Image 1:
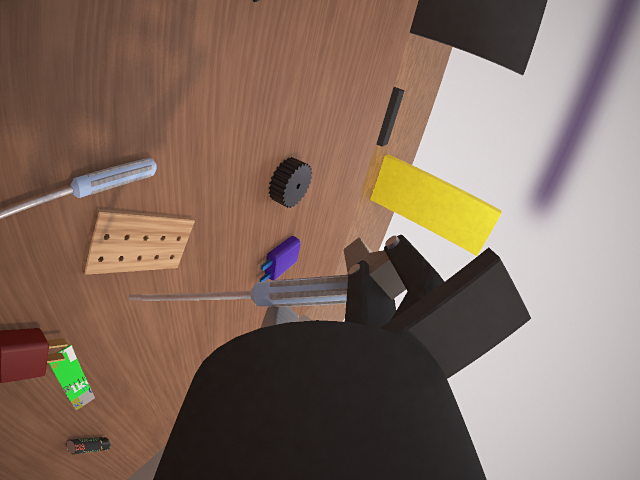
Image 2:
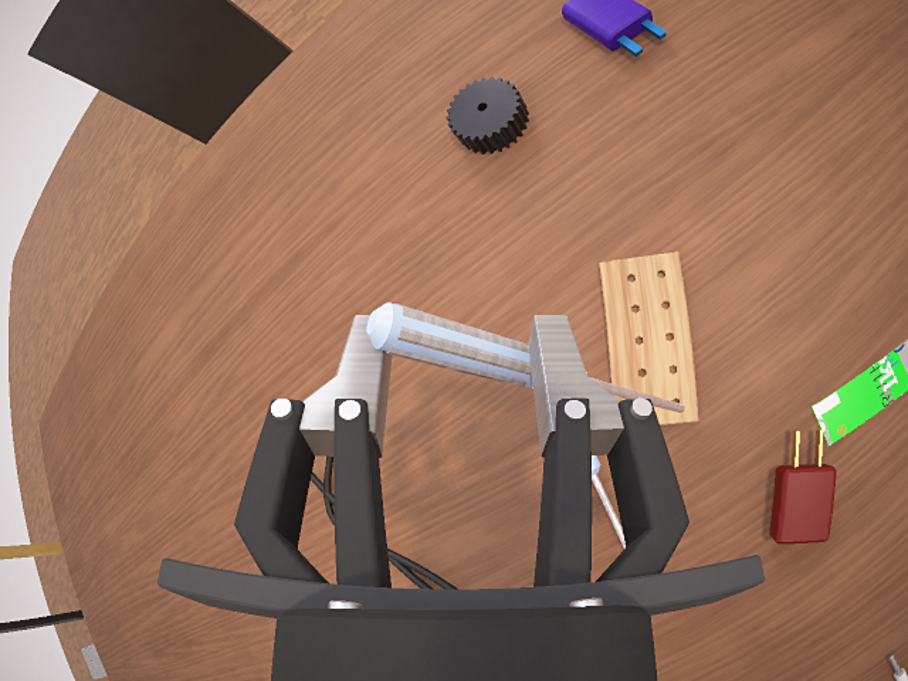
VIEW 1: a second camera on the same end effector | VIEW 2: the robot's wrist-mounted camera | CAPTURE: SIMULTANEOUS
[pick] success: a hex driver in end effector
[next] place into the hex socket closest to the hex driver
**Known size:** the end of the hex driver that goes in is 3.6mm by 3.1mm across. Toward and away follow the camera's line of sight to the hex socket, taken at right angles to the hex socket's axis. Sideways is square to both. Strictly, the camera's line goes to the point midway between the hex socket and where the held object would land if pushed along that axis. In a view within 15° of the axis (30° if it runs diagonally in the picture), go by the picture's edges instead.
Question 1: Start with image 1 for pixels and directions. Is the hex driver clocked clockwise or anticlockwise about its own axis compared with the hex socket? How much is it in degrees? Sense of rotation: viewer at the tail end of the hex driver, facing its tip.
Can't tell exactly from this view: probably between 34 deg clockwise and 11 deg anticlockwise. I'd look again from closer, or from another side.
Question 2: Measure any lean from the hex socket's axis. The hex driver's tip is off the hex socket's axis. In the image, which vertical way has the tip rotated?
Down
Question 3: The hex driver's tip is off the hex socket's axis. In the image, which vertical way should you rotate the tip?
Up
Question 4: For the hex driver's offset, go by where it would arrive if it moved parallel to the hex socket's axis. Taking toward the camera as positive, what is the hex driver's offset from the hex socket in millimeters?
1.9 mm
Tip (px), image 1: [130, 297]
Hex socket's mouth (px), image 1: [101, 259]
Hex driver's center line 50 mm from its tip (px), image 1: [206, 296]
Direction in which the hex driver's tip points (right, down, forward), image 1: [-0.98, 0.09, 0.18]
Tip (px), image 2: [681, 408]
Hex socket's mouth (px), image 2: [675, 402]
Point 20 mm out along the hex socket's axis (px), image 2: [678, 402]
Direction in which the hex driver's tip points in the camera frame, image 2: [0.84, 0.24, 0.49]
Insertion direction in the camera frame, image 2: [0.42, 0.14, 0.90]
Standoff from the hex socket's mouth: 40.5 mm
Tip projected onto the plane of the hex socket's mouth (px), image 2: [676, 408]
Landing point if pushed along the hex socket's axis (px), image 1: [97, 259]
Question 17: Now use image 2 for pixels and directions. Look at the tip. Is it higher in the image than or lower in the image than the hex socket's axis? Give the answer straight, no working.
Lower
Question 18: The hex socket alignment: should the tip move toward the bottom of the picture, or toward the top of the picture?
Up
